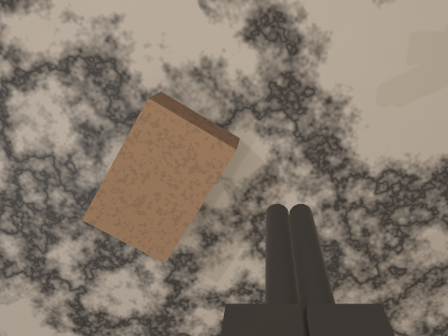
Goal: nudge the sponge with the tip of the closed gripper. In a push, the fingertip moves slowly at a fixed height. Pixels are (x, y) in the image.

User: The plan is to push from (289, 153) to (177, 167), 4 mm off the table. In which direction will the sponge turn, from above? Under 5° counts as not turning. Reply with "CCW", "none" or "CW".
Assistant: CCW
